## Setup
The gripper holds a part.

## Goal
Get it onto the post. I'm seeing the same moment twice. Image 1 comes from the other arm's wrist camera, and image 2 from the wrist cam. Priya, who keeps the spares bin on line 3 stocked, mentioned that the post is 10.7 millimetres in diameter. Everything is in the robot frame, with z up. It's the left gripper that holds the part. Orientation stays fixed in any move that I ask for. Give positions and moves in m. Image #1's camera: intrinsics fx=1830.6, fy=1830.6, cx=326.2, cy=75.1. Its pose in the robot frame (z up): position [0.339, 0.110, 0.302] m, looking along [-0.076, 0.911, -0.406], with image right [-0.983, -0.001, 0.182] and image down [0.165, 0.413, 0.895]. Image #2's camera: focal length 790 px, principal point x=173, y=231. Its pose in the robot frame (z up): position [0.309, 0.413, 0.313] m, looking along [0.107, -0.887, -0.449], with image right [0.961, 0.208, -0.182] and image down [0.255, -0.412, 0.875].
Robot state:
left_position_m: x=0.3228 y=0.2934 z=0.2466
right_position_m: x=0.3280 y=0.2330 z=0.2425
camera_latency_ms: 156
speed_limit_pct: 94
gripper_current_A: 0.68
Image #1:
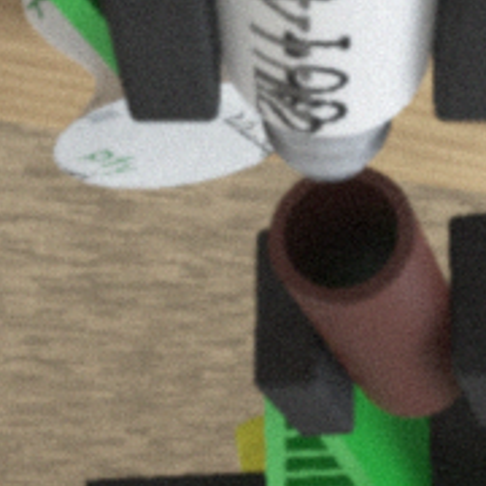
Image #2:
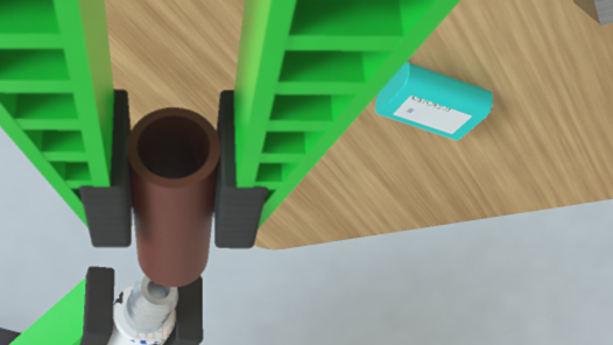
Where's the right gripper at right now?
x=0.3280 y=0.2330 z=0.2425
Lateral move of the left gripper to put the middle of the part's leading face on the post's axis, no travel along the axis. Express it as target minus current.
x=0.0011 y=0.0000 z=-0.0011
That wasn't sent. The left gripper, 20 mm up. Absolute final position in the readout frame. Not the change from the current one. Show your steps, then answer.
Now at x=0.3228 y=0.2934 z=0.2466
Move by x=0.0000 y=0.0000 z=0.0200
x: 0.3228 + 0.0000 = 0.3228
y: 0.2934 + 0.0000 = 0.2934
z: 0.2466 + 0.0200 = 0.2666
=> x=0.3228 y=0.2934 z=0.2666
